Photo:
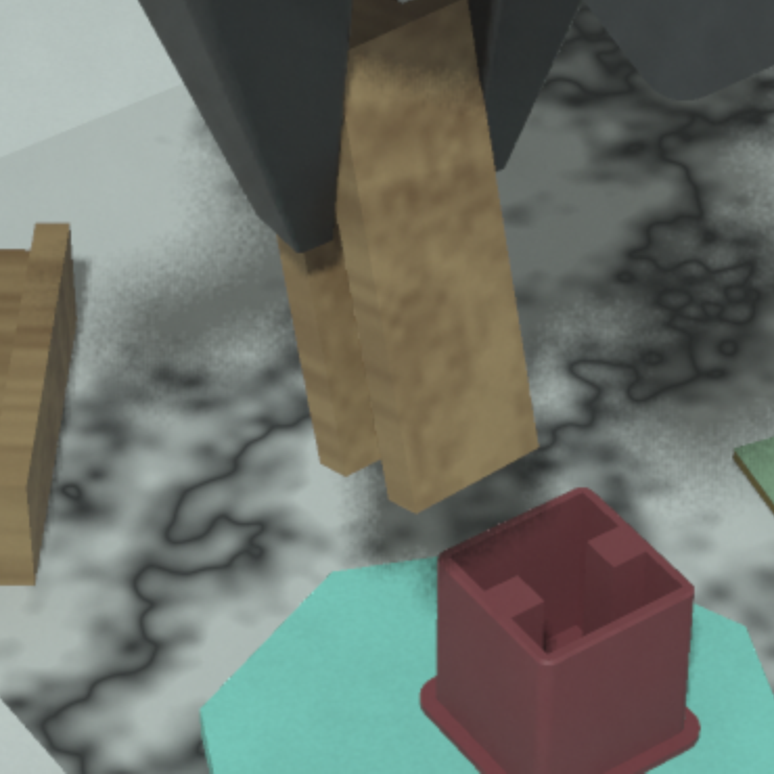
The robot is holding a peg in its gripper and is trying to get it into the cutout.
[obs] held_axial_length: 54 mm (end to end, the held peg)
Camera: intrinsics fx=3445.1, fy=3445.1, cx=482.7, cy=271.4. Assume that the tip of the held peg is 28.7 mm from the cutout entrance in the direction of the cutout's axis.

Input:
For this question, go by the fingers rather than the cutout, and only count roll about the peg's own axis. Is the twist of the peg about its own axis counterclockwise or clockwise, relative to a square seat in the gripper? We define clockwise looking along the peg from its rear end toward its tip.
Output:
counterclockwise
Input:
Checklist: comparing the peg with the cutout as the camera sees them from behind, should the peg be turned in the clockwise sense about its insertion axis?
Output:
Yes
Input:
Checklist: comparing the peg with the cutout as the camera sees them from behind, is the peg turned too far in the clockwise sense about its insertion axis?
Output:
No
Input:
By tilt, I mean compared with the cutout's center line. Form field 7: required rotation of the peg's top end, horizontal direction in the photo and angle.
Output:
Right, 10°
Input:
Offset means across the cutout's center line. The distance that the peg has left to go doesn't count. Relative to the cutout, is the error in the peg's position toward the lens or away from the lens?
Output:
Toward the lens
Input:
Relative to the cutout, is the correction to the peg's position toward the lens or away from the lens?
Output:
Away from the lens
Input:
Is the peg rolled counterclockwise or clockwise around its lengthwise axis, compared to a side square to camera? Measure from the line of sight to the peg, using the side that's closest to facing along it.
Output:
counterclockwise
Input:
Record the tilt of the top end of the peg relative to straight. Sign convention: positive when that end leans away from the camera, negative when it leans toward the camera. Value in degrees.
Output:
12°
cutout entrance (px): (565, 571)
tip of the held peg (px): (428, 455)
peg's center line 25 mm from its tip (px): (393, 255)
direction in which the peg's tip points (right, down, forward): [0.14, 0.88, 0.45]
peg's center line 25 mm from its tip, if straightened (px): (430, 280)
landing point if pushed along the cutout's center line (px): (426, 639)
